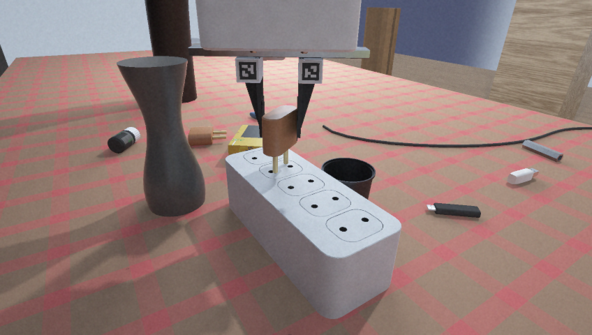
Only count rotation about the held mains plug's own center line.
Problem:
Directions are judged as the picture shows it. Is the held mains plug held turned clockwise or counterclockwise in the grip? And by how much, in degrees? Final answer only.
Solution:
26 deg clockwise
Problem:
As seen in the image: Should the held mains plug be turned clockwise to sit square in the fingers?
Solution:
No
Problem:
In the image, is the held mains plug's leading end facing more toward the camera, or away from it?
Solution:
Away
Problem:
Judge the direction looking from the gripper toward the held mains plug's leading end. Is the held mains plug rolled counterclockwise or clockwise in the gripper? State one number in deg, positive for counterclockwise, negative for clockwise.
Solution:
-26
